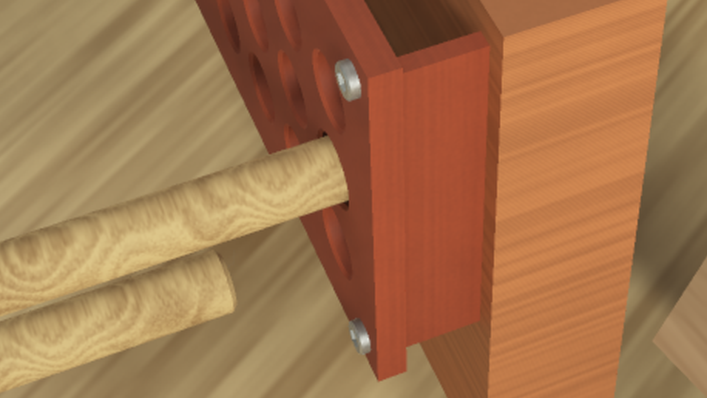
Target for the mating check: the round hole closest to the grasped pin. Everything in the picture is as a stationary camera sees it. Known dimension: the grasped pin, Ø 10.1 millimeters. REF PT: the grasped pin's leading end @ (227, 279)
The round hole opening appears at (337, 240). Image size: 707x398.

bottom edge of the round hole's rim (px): (349, 276)
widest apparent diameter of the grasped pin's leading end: 55 px
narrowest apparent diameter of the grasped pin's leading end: 7 px
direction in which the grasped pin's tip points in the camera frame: [0.92, -0.28, 0.27]
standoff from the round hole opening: 17.9 mm
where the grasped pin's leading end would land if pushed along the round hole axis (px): (334, 242)
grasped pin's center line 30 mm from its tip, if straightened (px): (38, 343)
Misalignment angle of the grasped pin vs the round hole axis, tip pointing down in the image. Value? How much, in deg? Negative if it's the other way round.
0
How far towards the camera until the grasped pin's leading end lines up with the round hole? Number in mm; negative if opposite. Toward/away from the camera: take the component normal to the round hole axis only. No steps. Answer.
2.3
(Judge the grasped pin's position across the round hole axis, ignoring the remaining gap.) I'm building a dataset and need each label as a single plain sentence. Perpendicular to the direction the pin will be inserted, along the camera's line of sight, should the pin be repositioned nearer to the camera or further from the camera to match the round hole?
It should be repositioned nearer to the camera.
